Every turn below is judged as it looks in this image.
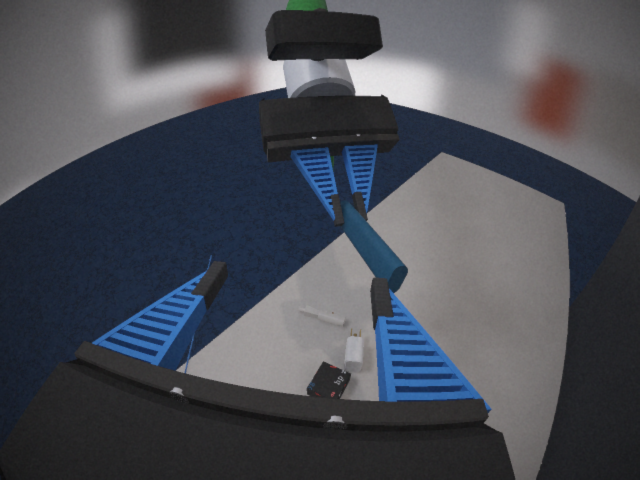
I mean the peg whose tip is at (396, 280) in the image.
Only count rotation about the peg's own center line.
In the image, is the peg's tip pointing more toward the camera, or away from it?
toward
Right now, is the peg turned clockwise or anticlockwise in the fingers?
clockwise
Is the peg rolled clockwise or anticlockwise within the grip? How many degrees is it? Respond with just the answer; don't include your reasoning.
clockwise, 21°
